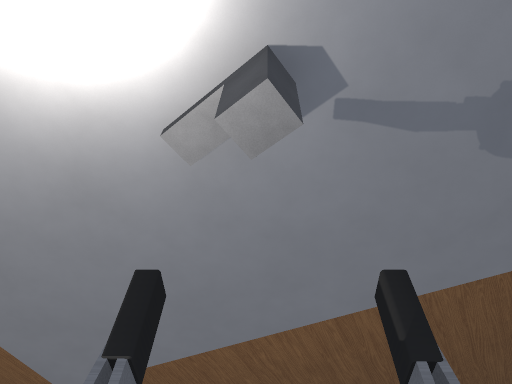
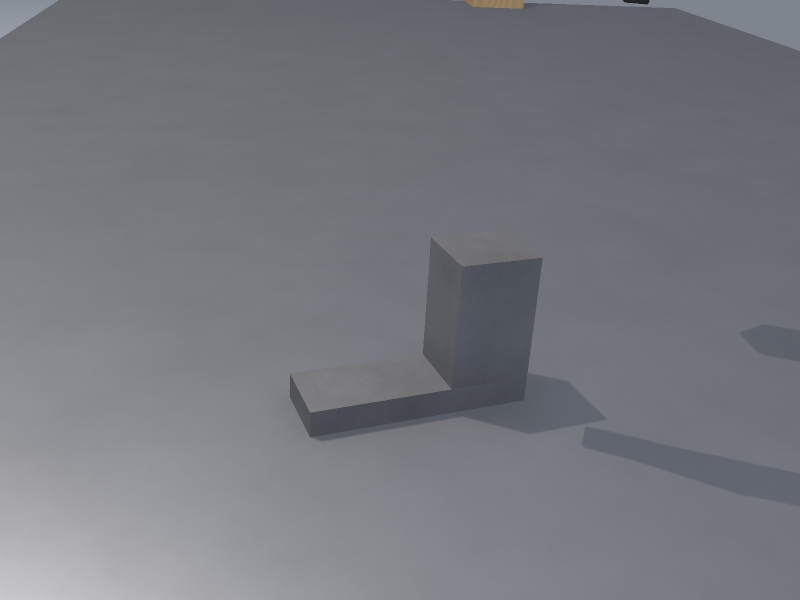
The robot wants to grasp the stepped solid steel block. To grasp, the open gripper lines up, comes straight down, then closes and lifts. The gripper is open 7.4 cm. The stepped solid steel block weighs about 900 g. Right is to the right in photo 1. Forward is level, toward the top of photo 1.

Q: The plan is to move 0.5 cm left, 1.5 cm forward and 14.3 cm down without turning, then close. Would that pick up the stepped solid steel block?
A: Yes.

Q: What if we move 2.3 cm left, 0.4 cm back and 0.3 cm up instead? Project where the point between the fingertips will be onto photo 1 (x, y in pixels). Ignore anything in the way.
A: [202, 296]

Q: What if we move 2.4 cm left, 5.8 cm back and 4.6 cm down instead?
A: [222, 292]
